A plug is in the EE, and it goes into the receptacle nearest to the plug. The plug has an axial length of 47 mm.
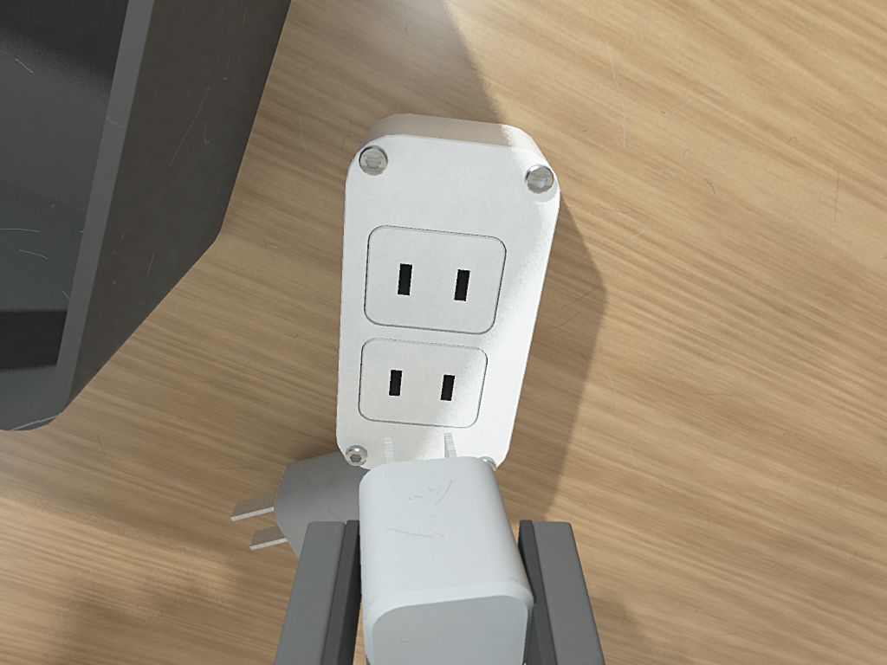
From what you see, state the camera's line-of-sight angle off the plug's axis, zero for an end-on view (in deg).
40
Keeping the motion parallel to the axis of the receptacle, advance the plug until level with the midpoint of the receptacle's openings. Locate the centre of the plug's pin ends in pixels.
[420, 390]
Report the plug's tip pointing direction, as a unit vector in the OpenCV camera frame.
[-0.13, -0.49, 0.86]
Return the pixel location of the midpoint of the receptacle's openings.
[421, 385]
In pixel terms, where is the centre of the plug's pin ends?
[418, 445]
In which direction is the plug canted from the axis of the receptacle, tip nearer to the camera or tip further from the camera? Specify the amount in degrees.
0°
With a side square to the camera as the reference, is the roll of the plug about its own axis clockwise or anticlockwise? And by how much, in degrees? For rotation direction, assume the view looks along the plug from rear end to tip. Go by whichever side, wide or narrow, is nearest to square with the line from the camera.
6° clockwise
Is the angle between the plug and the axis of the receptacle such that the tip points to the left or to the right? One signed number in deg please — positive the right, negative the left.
-8
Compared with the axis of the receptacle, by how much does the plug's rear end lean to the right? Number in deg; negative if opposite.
8
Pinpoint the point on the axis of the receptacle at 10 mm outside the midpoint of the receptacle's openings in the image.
[420, 409]
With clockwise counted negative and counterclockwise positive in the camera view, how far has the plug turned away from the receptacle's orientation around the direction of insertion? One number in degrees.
+6°
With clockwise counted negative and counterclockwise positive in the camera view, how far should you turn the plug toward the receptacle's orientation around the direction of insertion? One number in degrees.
-6°
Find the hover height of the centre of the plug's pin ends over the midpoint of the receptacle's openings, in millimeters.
21.1
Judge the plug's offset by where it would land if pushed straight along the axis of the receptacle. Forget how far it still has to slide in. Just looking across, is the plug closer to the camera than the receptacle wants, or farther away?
farther away
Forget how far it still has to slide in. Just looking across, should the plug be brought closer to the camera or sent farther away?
closer
